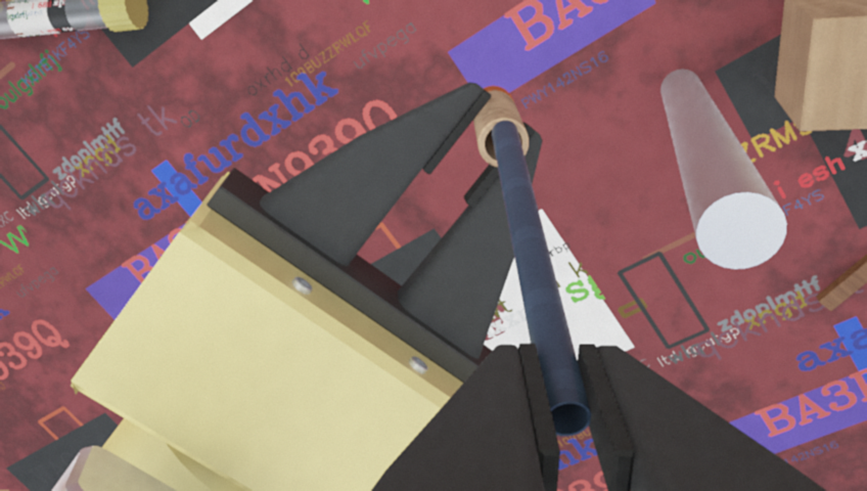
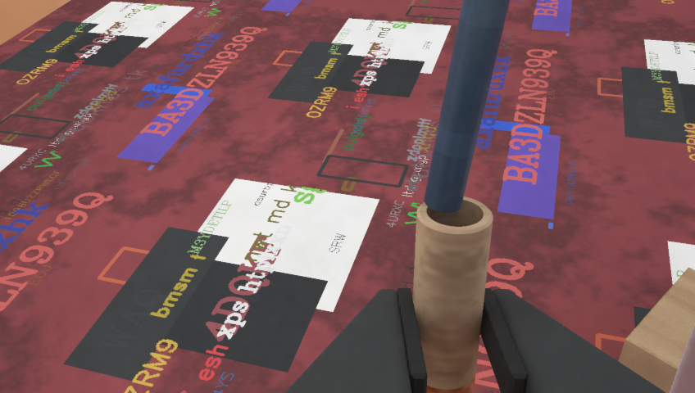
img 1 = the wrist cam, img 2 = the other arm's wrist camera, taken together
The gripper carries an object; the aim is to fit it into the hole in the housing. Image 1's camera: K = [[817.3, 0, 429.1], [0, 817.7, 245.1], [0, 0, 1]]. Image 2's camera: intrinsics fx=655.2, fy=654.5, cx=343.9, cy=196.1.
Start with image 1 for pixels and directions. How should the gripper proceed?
Swing the object's rear end 8.3 deg nearer to the camera, pivoting on its leading end. Shift the object 1 mm to the left and 3 mm further from the camera. Then push it straight in.
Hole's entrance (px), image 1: (503, 143)
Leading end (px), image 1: (504, 132)
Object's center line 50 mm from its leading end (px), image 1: (529, 245)
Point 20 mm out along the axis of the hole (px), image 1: (511, 169)
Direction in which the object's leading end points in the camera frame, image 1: [-0.01, -0.51, 0.86]
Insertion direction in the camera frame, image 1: [0.01, -0.38, 0.93]
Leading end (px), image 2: (442, 201)
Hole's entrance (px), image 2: (454, 212)
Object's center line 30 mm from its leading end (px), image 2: (483, 12)
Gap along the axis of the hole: 1 mm
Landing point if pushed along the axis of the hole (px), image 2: (442, 205)
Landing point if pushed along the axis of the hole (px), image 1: (504, 131)

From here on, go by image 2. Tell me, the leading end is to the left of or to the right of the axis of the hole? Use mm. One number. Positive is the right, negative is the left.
-2

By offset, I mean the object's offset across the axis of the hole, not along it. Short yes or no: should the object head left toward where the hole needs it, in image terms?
No
